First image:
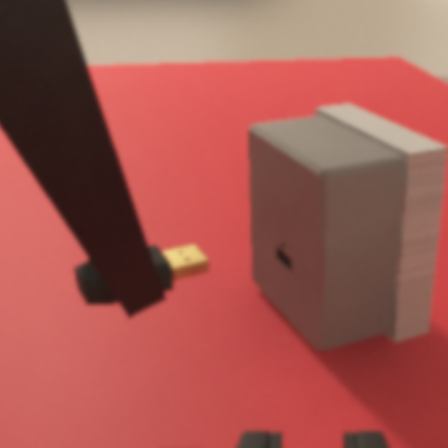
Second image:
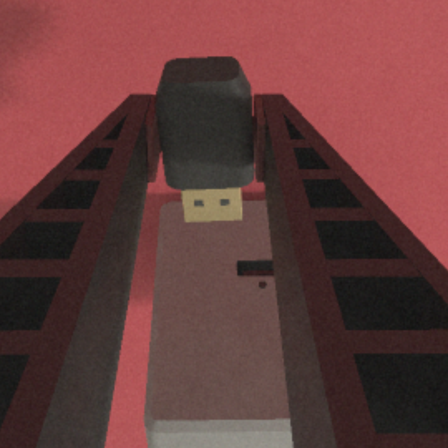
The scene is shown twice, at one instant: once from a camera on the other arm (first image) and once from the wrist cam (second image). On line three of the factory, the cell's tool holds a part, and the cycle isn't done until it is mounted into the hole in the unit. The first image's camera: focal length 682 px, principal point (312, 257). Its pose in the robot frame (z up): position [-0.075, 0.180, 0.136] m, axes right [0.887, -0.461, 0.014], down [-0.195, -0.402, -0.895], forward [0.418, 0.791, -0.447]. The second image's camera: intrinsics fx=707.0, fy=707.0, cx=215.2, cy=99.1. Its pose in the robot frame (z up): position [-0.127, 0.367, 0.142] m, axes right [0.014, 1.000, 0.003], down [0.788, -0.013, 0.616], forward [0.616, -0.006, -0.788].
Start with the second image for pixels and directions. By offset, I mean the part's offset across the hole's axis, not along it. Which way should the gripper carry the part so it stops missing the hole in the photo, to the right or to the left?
It should carry it to the right.
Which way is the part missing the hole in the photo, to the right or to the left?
It's missing it to the left.
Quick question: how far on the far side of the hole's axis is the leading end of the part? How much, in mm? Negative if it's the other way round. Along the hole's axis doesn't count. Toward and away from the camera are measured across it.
-13.1
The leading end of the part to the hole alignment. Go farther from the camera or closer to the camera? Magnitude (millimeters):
farther, 13.1 mm
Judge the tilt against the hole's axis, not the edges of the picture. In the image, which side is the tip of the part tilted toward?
Right
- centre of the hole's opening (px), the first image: (283, 258)
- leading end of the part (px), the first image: (201, 258)
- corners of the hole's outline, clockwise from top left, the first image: (276, 245), (291, 259), (291, 272), (276, 257)
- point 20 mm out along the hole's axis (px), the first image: (231, 269)
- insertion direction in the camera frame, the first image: [0.89, -0.20, 0.42]
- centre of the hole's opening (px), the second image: (261, 267)
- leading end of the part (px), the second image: (213, 213)
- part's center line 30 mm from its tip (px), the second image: (203, 101)
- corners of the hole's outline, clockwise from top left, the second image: (236, 260), (285, 259), (287, 275), (237, 276)
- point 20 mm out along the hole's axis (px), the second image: (263, 213)
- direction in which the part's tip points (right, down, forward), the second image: [0.06, 0.79, 0.62]
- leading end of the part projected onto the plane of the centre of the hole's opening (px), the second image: (216, 311)
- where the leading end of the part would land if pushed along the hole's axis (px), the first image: (298, 238)
